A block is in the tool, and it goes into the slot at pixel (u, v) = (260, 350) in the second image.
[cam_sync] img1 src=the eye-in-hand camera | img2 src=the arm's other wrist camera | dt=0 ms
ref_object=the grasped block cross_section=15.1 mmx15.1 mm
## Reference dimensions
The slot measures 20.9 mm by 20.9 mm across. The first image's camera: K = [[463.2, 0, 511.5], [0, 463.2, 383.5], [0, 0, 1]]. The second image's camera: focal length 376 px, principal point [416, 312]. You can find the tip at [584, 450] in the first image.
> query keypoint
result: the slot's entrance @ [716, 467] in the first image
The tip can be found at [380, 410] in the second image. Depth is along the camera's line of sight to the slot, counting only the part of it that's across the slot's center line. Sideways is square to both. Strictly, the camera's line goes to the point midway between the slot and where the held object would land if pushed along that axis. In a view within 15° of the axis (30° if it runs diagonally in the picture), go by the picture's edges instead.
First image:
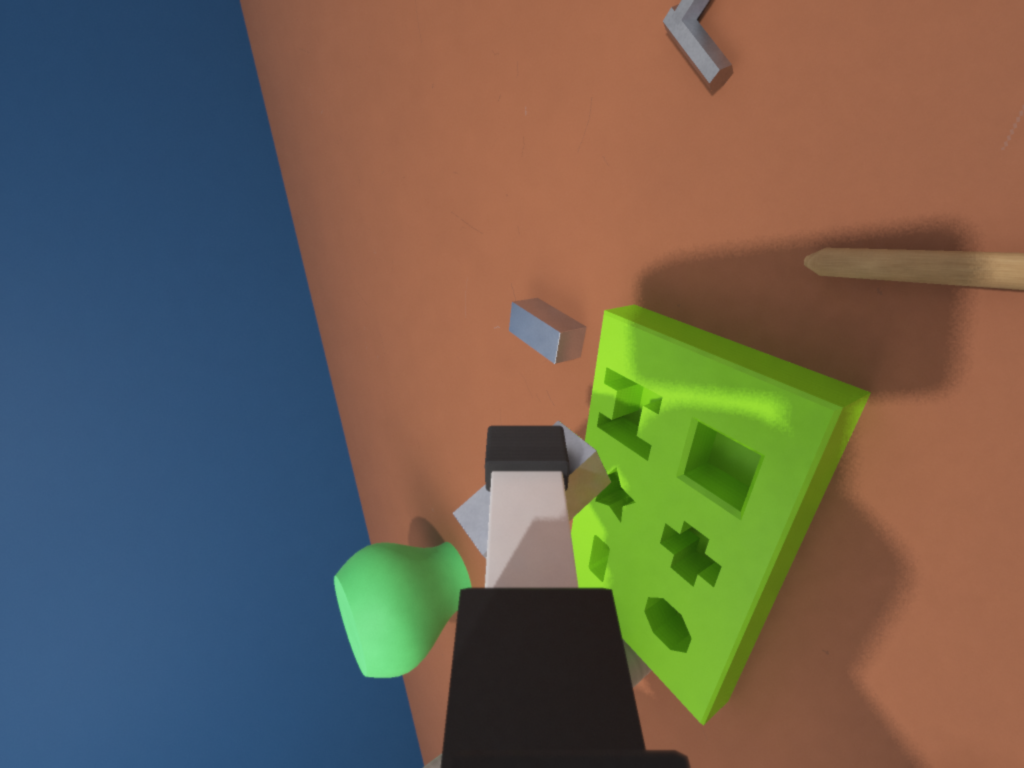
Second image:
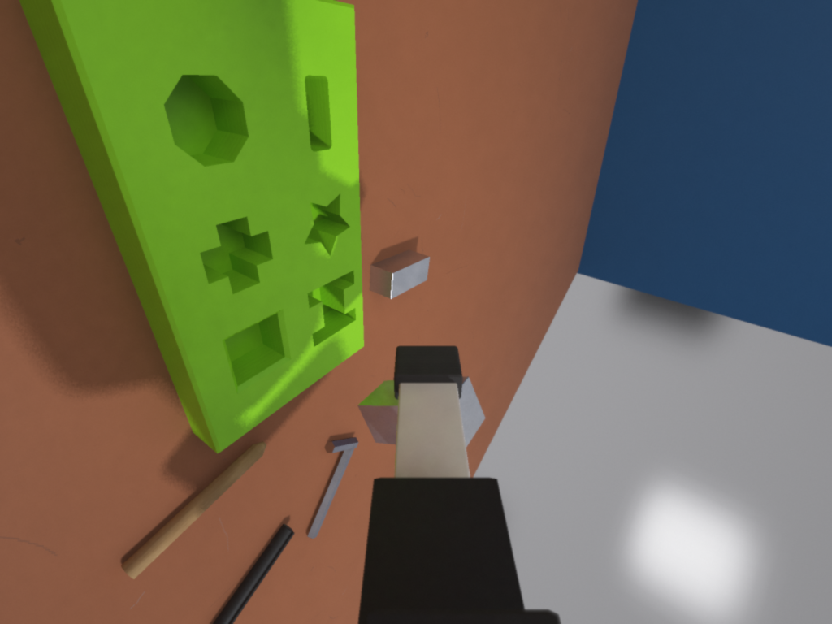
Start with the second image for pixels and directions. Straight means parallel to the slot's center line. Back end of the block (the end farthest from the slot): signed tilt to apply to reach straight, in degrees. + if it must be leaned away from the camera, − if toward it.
25°
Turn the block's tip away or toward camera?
toward
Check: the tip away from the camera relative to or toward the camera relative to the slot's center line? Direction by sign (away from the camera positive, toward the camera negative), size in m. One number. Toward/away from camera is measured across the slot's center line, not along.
0.0189
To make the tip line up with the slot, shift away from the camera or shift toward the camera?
Toward
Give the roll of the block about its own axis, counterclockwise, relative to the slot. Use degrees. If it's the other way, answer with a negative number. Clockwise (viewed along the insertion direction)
-1
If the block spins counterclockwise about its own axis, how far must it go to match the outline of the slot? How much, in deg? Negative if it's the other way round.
1
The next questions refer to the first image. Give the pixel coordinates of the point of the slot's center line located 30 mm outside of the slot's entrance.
[650, 501]
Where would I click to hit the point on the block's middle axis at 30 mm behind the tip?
[498, 529]
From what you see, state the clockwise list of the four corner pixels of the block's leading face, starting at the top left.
[558, 420], [596, 450], [611, 481], [574, 451]
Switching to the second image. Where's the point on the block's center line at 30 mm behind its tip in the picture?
[449, 412]
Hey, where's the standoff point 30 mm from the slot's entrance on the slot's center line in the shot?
[319, 386]
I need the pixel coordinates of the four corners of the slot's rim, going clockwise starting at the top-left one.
[227, 341], [280, 314], [287, 358], [240, 388]
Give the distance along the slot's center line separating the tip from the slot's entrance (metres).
0.0441 m
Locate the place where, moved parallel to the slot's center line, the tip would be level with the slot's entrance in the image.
[294, 360]
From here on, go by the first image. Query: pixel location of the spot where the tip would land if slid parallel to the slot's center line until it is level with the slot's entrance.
[689, 409]
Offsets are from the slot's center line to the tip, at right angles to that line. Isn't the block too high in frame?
Yes
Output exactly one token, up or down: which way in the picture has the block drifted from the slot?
up
